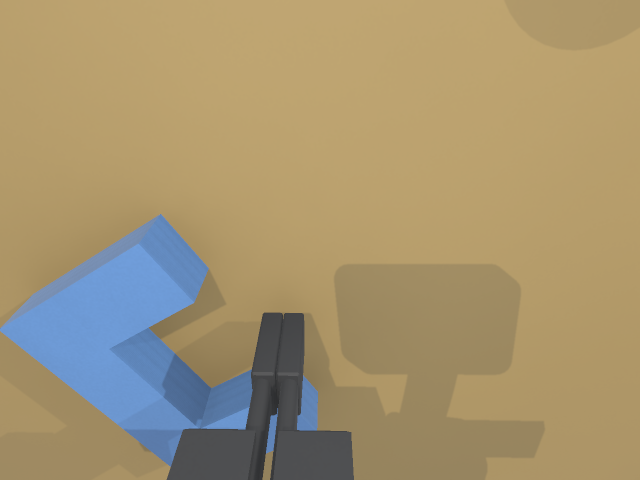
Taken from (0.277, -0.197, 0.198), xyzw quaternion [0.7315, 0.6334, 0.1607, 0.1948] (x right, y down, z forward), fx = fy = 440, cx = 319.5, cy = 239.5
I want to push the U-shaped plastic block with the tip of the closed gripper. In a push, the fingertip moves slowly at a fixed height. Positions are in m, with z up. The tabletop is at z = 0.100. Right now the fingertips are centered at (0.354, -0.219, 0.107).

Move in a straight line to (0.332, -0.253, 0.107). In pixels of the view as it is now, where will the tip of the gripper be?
(136, 280)

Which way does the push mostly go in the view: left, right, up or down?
left

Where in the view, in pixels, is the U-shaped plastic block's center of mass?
(167, 369)

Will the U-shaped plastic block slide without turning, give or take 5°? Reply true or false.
false

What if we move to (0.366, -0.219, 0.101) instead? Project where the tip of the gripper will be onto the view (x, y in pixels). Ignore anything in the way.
(292, 348)
